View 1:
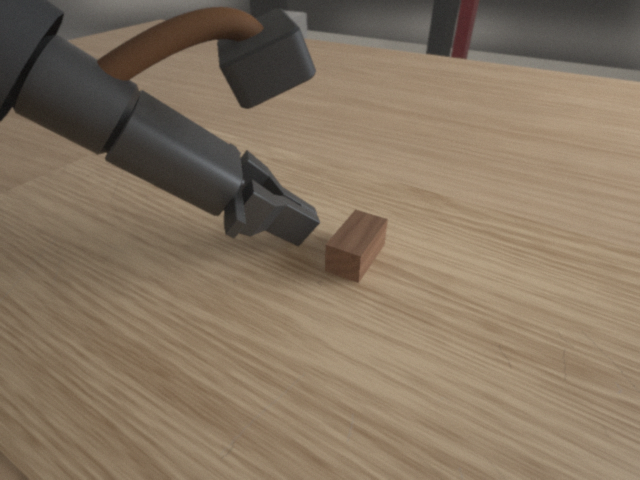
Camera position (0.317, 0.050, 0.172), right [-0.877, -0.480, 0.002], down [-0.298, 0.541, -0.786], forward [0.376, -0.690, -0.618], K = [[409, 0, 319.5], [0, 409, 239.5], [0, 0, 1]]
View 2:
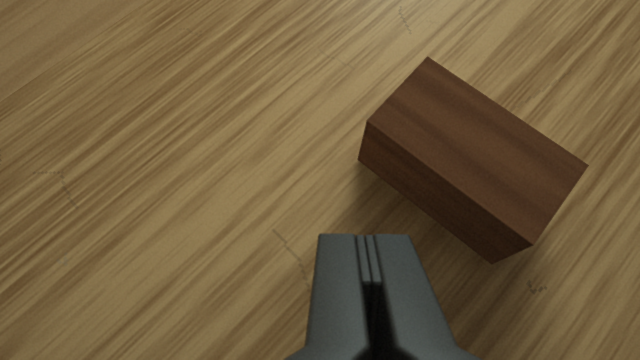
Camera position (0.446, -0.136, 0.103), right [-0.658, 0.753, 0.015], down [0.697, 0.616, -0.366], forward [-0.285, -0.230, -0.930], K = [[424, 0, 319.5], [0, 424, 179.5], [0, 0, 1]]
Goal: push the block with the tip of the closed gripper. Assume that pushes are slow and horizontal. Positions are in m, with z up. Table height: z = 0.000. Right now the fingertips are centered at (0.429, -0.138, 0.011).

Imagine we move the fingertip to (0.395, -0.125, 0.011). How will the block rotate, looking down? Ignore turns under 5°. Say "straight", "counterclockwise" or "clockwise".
counterclockwise

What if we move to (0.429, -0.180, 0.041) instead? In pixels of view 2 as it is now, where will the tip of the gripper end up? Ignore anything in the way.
(187, 85)
